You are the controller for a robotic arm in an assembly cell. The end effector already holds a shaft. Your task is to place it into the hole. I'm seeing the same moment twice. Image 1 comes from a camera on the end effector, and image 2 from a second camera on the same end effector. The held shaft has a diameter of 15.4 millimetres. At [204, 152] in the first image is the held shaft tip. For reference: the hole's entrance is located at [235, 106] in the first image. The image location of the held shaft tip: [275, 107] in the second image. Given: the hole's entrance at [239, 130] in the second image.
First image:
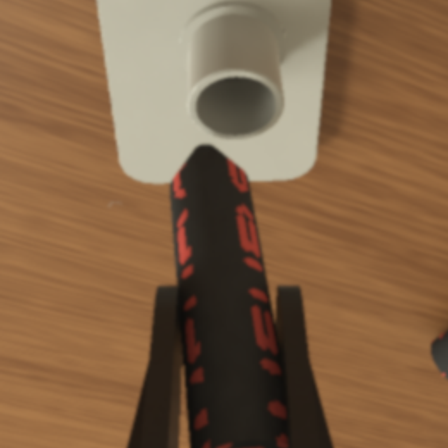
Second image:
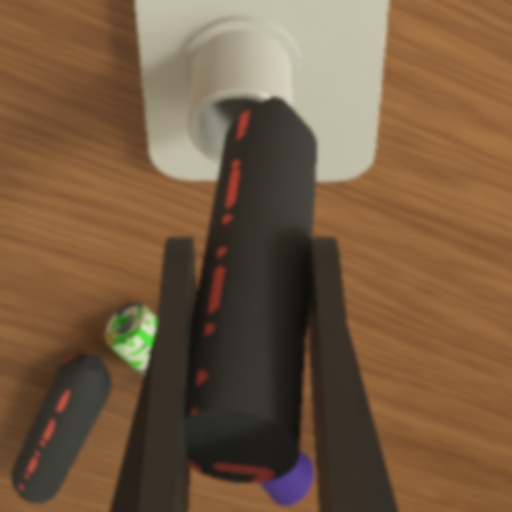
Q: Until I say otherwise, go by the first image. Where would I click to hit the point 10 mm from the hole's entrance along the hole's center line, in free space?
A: [237, 143]
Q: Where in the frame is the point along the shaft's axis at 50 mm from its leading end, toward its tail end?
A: [236, 393]
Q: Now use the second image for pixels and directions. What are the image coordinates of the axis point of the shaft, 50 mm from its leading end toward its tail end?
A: [244, 368]
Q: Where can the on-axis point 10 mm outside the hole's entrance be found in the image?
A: [238, 170]
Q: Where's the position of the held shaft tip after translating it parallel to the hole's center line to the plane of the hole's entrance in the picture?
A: [275, 93]
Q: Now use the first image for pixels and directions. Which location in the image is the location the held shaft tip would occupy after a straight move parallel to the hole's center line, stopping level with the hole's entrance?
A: [204, 139]
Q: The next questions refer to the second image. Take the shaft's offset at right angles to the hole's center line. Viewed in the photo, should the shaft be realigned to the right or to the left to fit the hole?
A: Left
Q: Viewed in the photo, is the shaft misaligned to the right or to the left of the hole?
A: Right
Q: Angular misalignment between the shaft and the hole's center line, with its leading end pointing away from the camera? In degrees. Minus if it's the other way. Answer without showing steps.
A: 0
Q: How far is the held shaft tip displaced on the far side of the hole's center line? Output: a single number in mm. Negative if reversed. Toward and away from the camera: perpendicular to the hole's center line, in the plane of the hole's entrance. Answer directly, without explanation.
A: -8.9
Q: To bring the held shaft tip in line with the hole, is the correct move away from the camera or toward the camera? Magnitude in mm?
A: Away, 8.9 mm
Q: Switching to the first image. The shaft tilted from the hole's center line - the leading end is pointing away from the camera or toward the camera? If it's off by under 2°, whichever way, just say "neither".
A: neither
